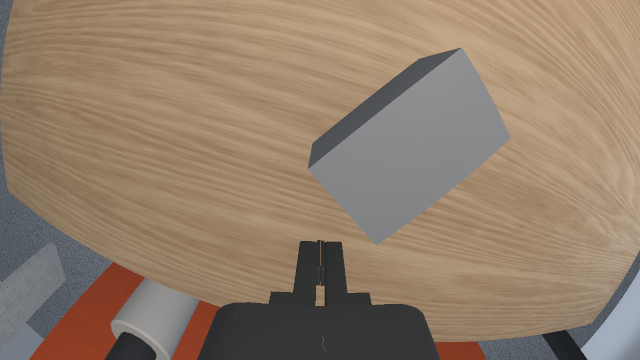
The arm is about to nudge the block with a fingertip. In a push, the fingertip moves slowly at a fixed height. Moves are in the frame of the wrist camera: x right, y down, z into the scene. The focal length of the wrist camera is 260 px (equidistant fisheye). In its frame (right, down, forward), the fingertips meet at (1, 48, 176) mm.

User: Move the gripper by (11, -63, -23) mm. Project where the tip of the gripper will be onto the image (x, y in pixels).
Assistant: (340, 154)

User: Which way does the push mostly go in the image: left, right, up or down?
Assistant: up

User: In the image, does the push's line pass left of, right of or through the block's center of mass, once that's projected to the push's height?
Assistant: Left of it

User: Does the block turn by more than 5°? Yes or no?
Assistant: Yes

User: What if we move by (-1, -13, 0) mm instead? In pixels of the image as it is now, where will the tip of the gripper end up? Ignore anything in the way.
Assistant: (318, 230)

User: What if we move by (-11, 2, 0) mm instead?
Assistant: (304, 251)

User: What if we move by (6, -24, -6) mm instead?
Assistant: (330, 216)
